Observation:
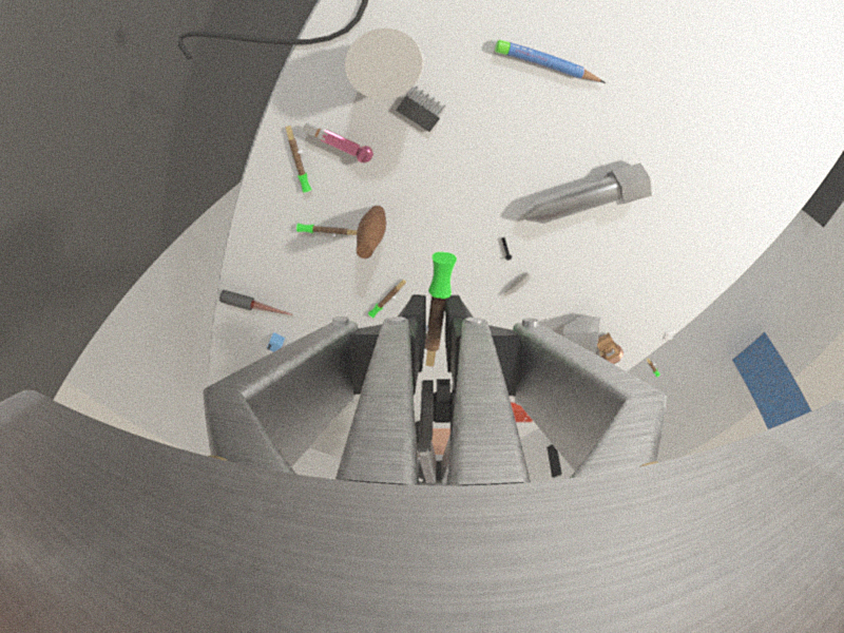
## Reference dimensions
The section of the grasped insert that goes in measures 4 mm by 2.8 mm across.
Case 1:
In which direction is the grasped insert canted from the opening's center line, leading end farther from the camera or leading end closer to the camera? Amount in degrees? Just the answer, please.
0 deg
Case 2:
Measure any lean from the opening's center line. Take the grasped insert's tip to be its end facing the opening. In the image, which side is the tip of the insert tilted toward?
Left
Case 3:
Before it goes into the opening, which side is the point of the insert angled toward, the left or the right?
It's angled toward the left.
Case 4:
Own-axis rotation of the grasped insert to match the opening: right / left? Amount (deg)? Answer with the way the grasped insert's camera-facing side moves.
Can't tell exactly from this view: somewhere between 18 deg left and 22 deg right. I'd look again from closer, or from another side.
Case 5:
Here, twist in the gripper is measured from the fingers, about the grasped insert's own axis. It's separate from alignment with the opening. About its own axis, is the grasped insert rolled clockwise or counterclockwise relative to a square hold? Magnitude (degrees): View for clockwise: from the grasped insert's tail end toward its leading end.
Hard to tell from this view: probably between 26 deg clockwise and 14 deg counterclockwise. I'd look again from closer, or from another side.
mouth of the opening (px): [443, 383]
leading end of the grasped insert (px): [429, 364]
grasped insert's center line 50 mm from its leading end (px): [441, 281]
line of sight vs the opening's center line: 36 deg
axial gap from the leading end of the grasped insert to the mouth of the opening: 16.3 mm
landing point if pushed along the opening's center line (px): [429, 383]
